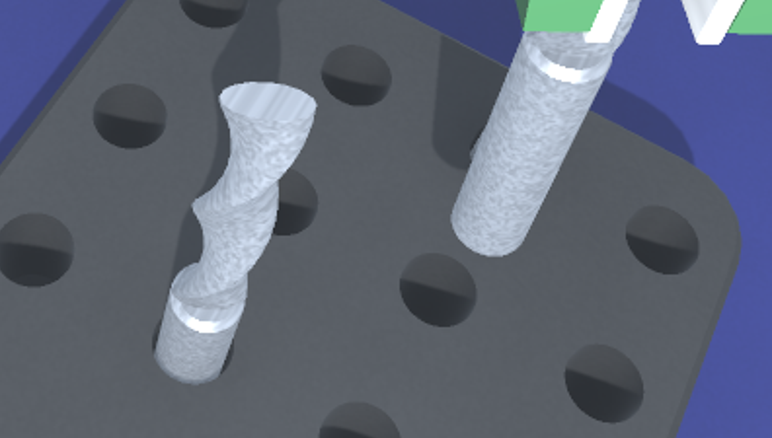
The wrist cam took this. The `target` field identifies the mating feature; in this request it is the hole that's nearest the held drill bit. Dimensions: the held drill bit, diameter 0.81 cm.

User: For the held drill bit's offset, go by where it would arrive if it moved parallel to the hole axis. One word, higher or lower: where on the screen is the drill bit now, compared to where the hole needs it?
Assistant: lower

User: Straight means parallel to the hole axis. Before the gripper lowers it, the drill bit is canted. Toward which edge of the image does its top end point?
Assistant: Left

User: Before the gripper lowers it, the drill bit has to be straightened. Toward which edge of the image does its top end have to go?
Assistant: Right

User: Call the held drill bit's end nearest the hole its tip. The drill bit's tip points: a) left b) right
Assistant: b

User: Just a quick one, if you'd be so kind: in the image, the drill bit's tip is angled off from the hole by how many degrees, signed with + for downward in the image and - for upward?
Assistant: +4°
